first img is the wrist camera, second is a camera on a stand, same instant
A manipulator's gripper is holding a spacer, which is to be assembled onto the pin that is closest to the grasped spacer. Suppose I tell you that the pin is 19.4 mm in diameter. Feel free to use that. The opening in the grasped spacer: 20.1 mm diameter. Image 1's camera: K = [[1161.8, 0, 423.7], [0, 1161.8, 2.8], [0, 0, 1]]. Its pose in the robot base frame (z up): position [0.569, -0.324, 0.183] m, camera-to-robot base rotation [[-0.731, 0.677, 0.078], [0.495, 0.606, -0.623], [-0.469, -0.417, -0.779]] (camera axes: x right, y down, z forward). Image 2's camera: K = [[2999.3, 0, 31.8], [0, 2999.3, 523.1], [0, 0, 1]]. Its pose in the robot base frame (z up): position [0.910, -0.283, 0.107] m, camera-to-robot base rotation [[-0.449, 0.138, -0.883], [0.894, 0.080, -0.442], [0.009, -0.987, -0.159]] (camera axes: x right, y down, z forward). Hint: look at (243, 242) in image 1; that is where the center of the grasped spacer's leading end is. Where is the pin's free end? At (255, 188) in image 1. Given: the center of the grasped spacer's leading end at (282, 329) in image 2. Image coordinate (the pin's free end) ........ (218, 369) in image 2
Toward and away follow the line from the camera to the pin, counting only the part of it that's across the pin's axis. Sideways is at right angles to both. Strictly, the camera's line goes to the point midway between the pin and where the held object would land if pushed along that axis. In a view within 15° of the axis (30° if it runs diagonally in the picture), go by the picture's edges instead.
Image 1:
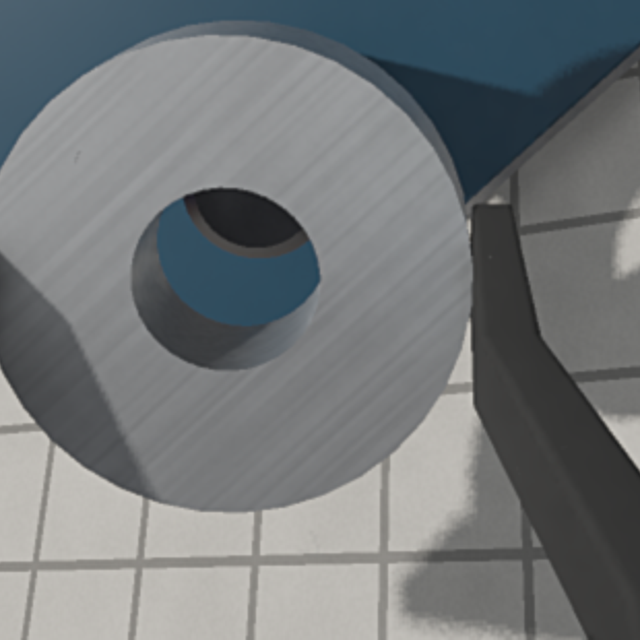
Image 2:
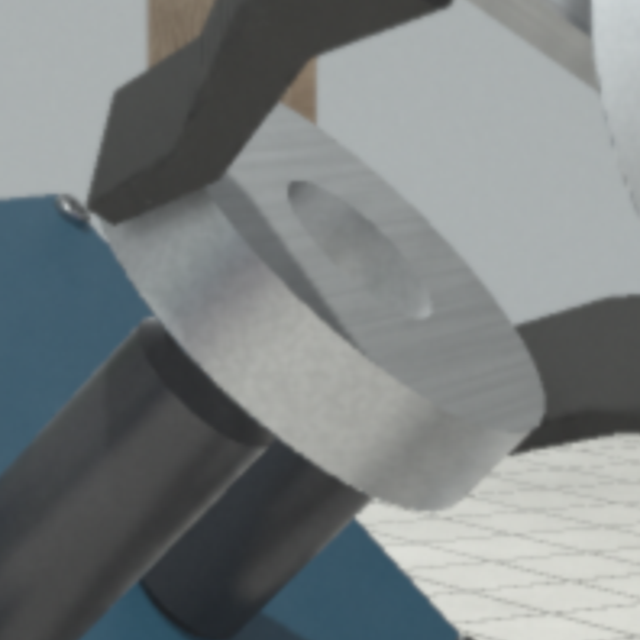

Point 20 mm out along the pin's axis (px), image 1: (228, 239)
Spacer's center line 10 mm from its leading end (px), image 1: (229, 272)
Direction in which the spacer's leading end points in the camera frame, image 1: [0.00, -0.11, 0.99]
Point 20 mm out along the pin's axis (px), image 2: (340, 240)
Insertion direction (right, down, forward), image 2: [-0.62, 0.66, 0.42]
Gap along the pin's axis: 9.4 mm
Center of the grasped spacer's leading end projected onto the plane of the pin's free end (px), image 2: (225, 390)
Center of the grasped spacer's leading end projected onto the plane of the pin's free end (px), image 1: (255, 218)
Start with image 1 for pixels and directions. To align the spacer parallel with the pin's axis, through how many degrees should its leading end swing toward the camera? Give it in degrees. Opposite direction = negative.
0
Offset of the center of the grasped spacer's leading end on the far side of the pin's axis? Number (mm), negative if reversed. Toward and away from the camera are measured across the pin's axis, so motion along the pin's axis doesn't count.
+3.5
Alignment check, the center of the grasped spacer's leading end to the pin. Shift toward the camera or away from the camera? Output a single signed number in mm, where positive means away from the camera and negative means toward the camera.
-3.5
